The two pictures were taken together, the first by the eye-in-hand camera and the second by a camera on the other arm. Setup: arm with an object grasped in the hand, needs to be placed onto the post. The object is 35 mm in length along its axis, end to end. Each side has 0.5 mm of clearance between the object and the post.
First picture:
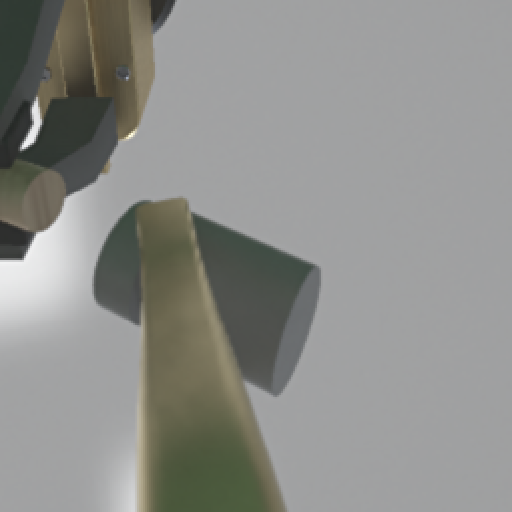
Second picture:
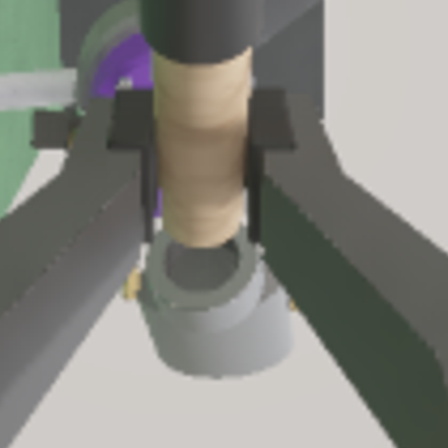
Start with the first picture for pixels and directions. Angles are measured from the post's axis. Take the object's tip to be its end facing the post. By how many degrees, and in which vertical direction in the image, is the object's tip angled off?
5° up

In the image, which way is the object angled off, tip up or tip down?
Tip up

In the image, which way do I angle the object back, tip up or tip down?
Tip down

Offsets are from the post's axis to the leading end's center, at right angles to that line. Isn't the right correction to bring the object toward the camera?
No

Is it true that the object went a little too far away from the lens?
No

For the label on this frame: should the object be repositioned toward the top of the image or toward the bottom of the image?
Top

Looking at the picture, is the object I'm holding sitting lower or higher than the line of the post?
lower

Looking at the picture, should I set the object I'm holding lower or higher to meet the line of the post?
higher

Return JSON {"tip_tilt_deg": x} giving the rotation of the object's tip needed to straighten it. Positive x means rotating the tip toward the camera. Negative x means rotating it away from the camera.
{"tip_tilt_deg": -7}
